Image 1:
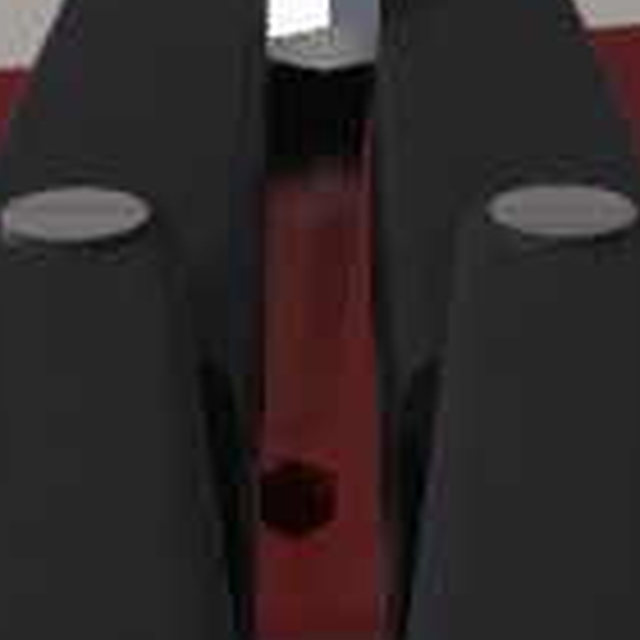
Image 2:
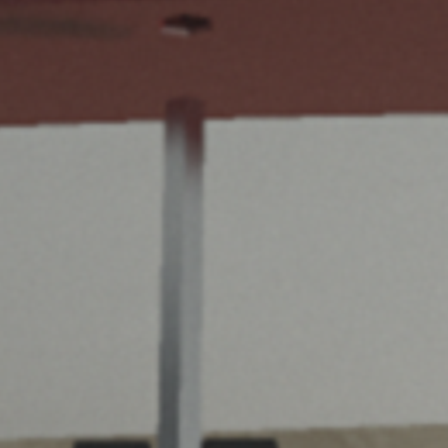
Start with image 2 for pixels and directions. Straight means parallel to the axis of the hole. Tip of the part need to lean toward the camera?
Yes
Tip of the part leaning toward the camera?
No
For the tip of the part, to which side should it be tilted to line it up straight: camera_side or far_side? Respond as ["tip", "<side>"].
["tip", "camera_side"]
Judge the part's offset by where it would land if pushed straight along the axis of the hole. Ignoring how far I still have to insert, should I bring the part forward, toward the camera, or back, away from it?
I should bring it forward.
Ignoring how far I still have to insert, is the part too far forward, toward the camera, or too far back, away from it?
It's too far back.
